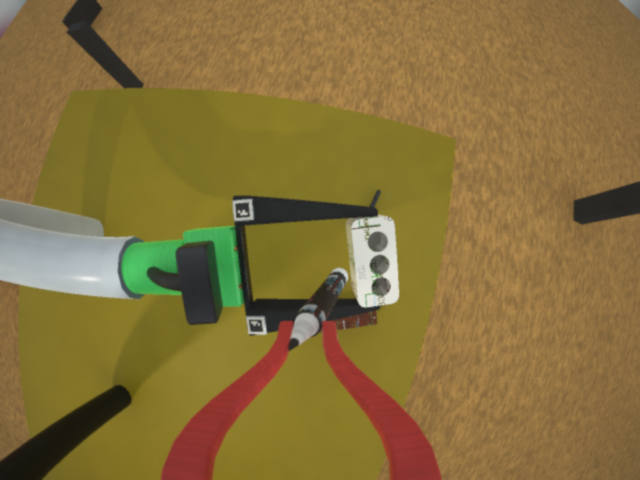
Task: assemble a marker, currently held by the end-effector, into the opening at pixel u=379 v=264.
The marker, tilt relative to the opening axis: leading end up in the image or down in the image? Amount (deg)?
0 degrees
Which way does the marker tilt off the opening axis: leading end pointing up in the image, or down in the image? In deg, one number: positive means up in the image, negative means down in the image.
0
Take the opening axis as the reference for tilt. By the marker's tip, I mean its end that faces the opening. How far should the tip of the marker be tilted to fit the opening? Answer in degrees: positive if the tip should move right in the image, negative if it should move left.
-14°
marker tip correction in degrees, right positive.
-14
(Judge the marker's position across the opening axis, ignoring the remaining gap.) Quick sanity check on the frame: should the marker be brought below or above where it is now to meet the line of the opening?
Above
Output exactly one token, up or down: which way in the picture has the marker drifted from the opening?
down
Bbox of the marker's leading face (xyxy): [331, 269, 346, 283]
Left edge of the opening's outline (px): (369, 264)
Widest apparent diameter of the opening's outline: 21 px
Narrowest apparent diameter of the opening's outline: 19 px
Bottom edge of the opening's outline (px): (379, 274)
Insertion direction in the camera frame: [-0.01, -0.13, 0.99]
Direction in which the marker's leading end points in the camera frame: [0.24, -0.13, 0.96]
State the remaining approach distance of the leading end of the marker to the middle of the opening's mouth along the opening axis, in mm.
Hard to tell at this size: roughly 0 to 12 mm. A closer look would settle it.
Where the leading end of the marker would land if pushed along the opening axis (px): (339, 275)
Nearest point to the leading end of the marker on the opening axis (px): (380, 265)
